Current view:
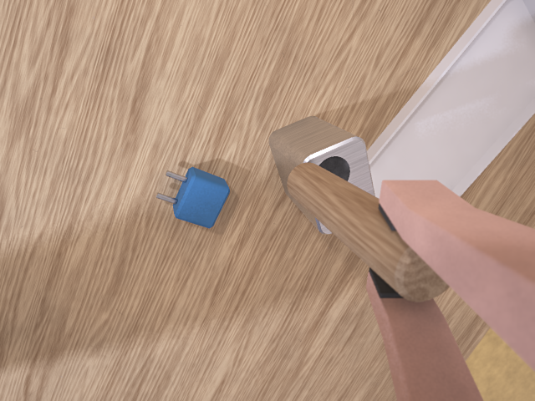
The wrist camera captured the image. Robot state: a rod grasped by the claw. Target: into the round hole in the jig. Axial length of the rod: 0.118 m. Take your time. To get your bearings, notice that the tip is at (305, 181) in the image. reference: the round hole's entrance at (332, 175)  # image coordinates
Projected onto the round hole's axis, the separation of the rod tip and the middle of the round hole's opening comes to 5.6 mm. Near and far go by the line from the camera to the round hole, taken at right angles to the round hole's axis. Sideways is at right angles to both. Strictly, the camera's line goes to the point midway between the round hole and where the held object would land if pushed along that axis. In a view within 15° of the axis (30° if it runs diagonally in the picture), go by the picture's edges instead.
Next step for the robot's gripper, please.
Swing the rod's tail end 3° down in the image and 6° farther from the camera, pivoting on its tip. Move the rod 1.4 cm up in the image and 1.7 cm farther from the camera. Then push it straight in.
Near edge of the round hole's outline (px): (319, 164)
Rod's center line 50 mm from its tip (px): (340, 206)
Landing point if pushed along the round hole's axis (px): (301, 178)
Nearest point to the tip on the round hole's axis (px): (336, 178)
